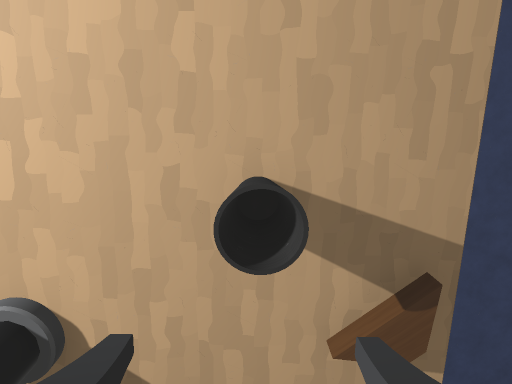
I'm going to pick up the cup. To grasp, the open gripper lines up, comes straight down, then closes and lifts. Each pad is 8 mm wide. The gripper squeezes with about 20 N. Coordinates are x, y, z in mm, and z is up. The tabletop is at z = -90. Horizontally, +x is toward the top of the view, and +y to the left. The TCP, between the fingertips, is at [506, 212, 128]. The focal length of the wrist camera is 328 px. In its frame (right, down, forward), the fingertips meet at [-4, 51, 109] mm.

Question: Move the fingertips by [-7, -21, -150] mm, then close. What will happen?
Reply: A finger hits the cup on the way in.

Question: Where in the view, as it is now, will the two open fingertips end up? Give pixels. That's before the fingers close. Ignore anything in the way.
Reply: [227, 225] and [321, 227]

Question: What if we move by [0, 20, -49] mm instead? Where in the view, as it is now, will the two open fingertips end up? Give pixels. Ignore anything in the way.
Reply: [127, 277] and [282, 279]

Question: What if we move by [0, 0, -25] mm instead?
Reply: [154, 303] and [336, 306]
